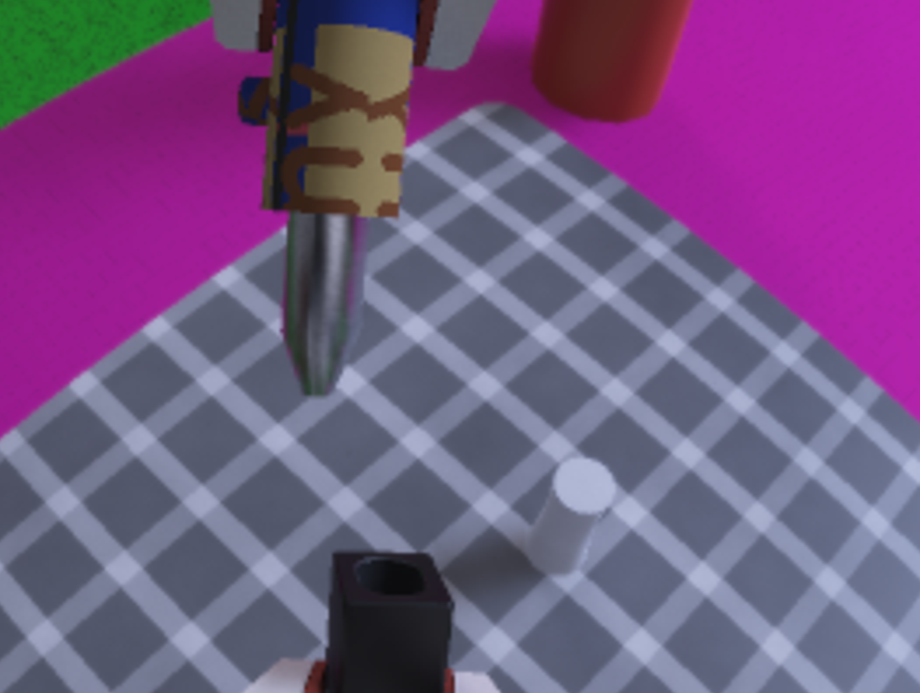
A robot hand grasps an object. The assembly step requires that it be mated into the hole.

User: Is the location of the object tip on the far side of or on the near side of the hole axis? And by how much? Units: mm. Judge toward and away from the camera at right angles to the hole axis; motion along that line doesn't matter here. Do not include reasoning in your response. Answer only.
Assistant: 8 mm to the near side
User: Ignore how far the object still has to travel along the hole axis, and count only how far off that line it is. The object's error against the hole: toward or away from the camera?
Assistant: Toward
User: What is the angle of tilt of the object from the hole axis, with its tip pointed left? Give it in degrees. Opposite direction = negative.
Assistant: -1
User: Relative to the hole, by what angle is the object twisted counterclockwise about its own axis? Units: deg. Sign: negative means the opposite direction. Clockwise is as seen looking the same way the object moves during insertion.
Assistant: -19
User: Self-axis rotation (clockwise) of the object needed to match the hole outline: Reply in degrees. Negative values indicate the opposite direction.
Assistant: -19
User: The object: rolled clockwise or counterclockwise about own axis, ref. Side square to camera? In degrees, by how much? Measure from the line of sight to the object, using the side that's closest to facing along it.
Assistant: 14° clockwise
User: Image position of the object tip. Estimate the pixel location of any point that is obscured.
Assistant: (317, 392)
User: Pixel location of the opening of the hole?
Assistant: (390, 575)
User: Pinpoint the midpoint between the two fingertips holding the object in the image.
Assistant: (340, 51)
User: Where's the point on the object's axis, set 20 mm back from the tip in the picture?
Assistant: (328, 230)
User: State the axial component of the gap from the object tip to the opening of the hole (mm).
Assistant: 26
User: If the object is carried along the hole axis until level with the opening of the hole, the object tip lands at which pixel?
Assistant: (304, 590)
